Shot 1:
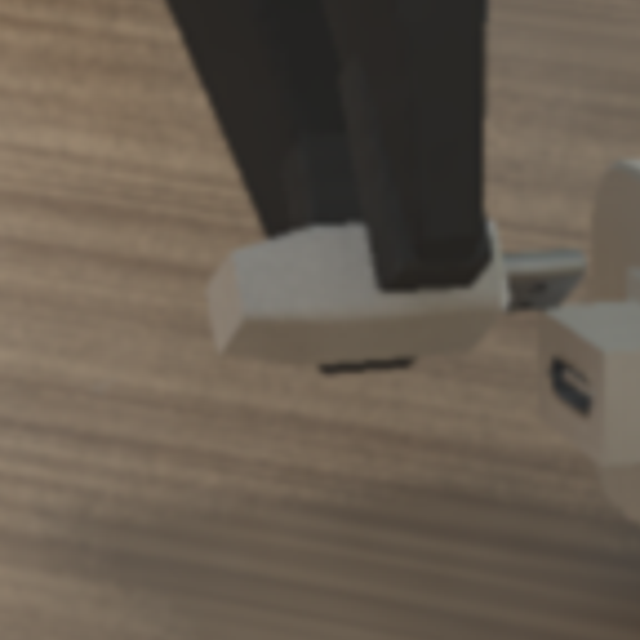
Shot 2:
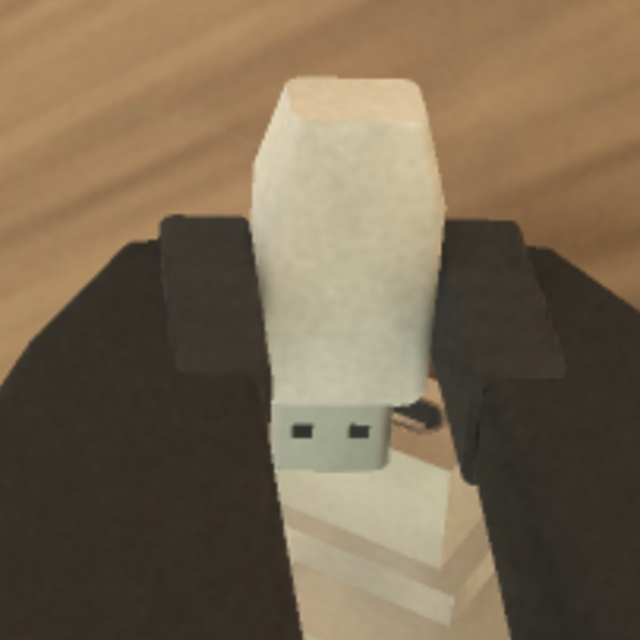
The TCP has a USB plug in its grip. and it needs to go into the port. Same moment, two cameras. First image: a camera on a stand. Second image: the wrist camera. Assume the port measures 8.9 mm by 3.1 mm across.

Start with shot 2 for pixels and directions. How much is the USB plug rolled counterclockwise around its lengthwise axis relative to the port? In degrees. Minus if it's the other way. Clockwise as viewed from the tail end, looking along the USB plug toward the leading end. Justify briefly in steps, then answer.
Across its leading end, its midline runs from (262, 460) to (387, 462)
Matched to the port, that would run from (270, 439) to (381, 483)
So it's rolled about 34° counterclockwise
Final answer: 34

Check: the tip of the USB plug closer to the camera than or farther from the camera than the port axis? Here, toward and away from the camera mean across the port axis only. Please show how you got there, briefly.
Shot 2: leading end at (325, 461), port at (381, 401)
Shot 1: leading end at (570, 278), port at (570, 385)
Let g be the gap along the axis, d the offset away from shot 2's camera, and s the offset to the right in shot 2
s ≈ -3.3 mm
In shot 2 it looks -4.3 mm out along the axis: 0.82 g + 0.58 d + 0.01 s = -4.3
In shot 1 it looks -8.0 mm across the axis (down is positive): 0.99 d + 0.15 s = -8.0
Solving: g = 0.2 mm, d = -7.6 mm
Final answer: closer

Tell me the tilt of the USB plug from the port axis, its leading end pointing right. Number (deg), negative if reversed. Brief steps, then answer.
Leading end at (325, 461)
20 mm back along its center line: (347, 197)
If it were straight, that would be at (347, 197)
The difference has a component of 0.0 px right
At about 16.32 px/mm, that's 0.0 / 16.32 = 0.0 mm
Its tail end leans asin(0.0 / 20) = 0° that way
Final answer: 0

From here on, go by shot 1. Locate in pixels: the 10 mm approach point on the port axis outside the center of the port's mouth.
(445, 395)

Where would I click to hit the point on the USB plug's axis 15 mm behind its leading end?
(380, 292)

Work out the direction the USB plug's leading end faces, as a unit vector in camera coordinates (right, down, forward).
[0.92, -0.06, 0.40]

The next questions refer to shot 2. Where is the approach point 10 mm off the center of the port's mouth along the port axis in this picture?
(393, 276)

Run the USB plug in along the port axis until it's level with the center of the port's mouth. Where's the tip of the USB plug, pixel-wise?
(324, 463)

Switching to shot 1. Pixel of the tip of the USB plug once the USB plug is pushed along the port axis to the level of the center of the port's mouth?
(571, 278)

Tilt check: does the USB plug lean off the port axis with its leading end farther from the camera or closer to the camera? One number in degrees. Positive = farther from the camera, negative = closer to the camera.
0
